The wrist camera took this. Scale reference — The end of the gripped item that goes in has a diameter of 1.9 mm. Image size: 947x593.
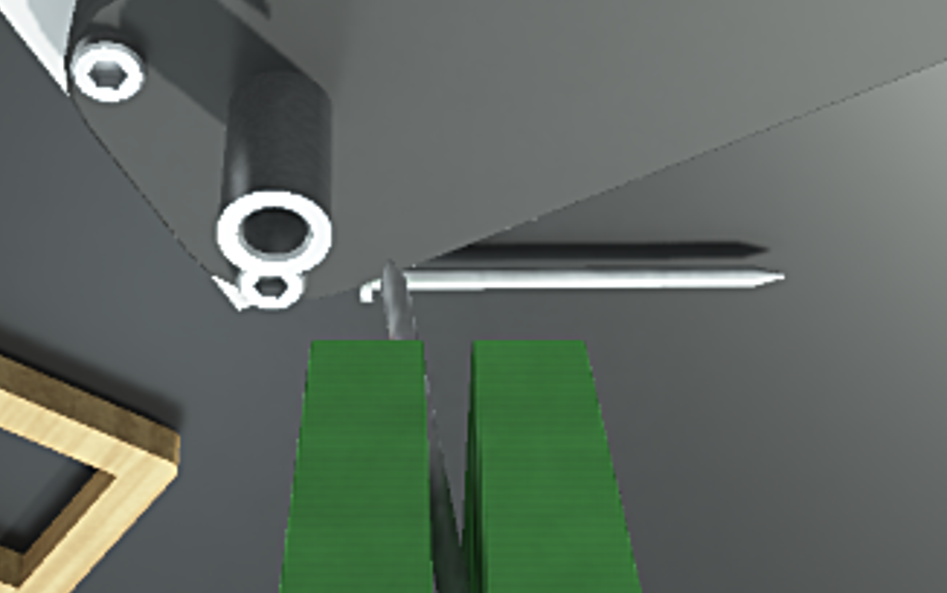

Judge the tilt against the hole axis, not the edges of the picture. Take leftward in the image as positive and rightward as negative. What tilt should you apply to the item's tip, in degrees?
-5°
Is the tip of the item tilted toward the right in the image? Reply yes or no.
no
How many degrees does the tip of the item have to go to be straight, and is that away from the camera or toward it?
10°, toward the camera
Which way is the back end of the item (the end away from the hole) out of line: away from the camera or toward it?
Toward it
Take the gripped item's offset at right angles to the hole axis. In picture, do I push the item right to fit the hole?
No
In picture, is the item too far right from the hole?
Yes
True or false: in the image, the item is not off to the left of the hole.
True
